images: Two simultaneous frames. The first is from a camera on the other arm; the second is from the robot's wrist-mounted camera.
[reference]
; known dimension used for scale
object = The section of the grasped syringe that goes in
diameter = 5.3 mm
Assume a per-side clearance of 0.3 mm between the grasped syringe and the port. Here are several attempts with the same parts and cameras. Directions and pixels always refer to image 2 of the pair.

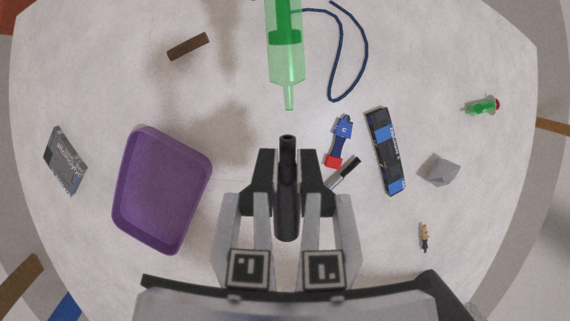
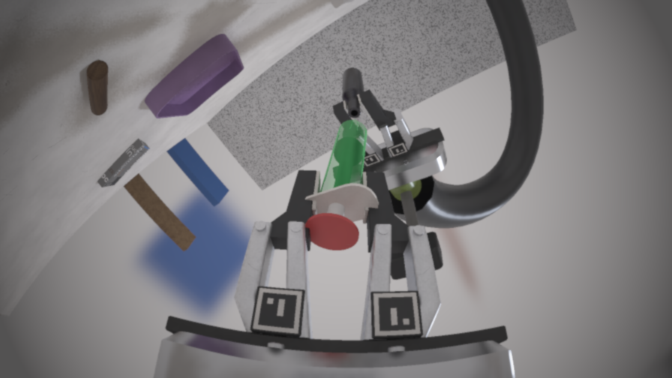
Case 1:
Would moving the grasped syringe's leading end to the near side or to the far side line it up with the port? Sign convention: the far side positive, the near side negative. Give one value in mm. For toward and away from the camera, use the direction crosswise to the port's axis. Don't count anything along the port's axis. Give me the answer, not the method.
1
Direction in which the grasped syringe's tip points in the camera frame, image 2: [0.15, -0.67, 0.73]
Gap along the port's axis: 16 mm

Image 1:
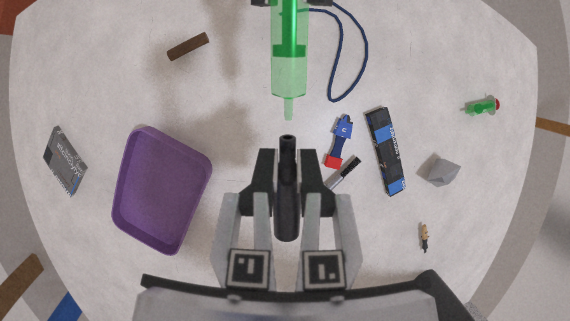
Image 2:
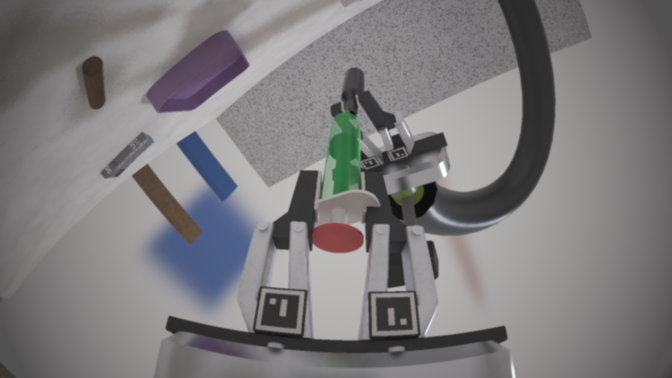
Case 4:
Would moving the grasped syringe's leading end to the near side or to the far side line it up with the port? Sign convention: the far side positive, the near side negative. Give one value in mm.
6
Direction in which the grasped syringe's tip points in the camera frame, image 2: [0.06, -0.75, 0.65]
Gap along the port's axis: 8 mm

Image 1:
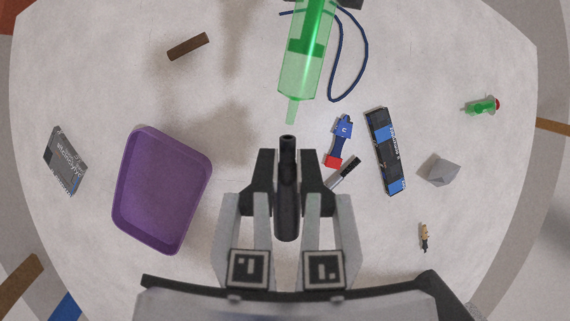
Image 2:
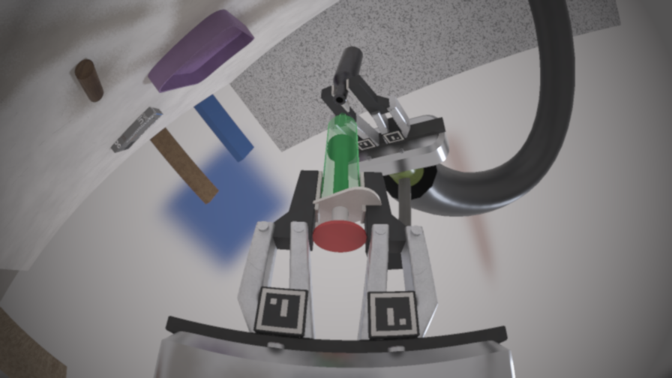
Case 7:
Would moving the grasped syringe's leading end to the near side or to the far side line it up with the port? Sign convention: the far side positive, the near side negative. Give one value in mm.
-5
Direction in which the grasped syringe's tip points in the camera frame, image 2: [0.03, -0.73, 0.68]
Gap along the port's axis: 11 mm

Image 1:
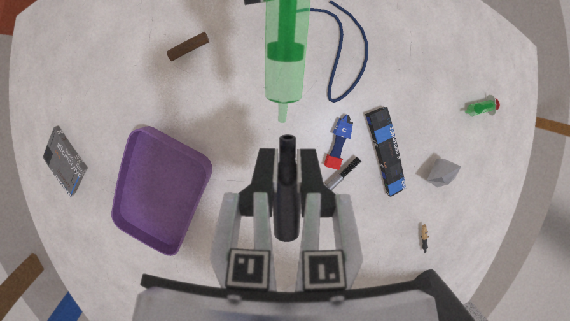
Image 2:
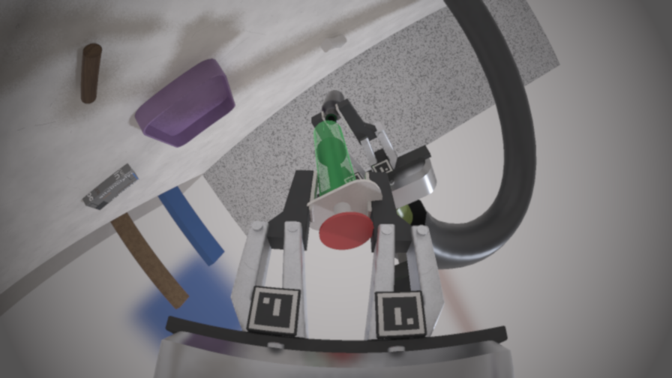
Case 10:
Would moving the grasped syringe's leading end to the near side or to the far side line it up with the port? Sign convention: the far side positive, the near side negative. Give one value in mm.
-1
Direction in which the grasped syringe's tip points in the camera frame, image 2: [-0.12, -0.66, 0.74]
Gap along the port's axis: 9 mm
